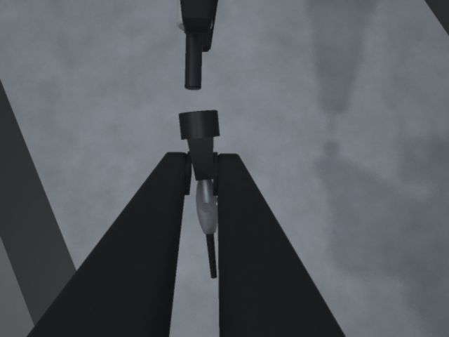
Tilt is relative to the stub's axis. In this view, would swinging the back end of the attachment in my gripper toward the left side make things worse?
No
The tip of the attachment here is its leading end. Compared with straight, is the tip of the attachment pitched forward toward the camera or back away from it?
The tip is pitched forward toward the camera.
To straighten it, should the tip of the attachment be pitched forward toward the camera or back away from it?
The tip should be pitched back away from the camera.
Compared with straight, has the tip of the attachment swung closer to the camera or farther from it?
closer
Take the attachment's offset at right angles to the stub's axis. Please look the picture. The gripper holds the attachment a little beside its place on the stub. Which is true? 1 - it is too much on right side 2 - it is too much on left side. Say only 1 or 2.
1
